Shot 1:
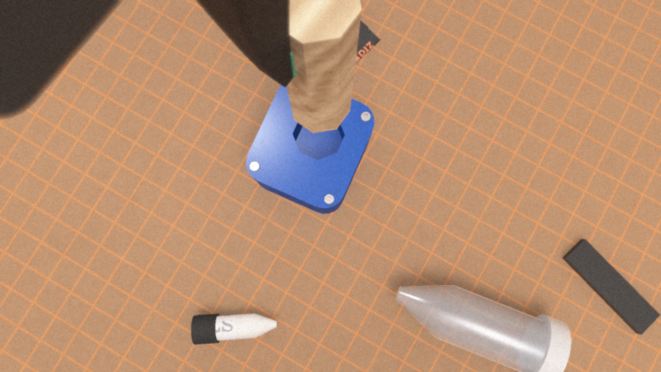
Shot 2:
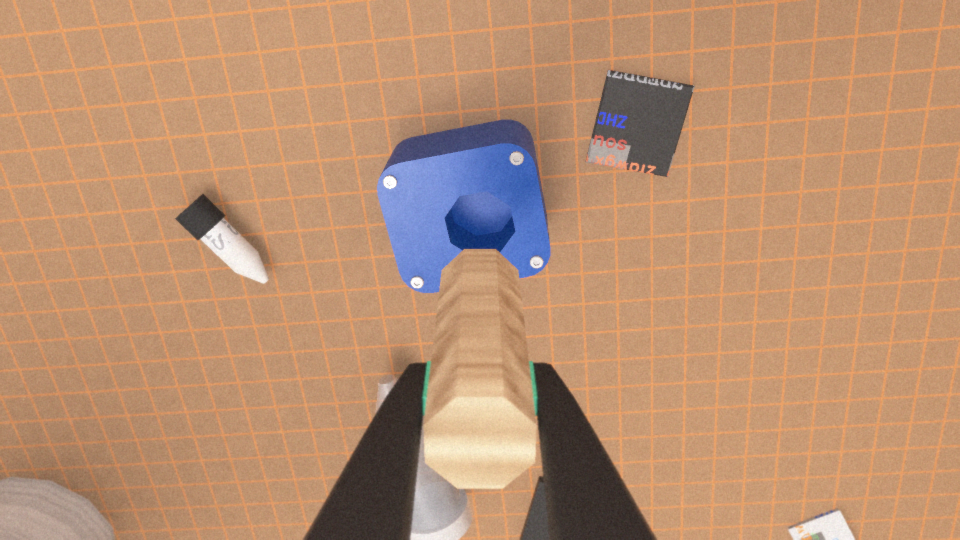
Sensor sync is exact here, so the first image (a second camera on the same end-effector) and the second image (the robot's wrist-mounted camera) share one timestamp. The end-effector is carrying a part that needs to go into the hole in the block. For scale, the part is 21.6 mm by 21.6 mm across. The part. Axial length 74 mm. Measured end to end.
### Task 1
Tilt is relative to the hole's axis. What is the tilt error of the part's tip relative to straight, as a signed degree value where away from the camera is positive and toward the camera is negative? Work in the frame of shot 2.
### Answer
+2.0°
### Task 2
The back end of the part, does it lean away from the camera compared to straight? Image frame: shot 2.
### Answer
No
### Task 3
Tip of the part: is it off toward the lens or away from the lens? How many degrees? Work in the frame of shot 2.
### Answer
Away from the lens, 2.0°
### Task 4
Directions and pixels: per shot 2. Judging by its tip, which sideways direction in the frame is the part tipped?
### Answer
Left
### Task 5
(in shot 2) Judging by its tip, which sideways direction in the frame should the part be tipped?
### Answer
Right
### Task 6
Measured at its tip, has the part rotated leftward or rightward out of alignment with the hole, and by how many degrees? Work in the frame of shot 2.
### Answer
Leftward, 2.2°
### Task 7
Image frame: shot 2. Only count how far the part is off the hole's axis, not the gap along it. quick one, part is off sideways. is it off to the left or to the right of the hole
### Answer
to the right
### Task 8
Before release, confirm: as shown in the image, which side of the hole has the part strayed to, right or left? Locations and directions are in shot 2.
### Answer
Right
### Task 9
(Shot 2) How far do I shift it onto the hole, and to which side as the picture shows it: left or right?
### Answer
1.8 mm to the left
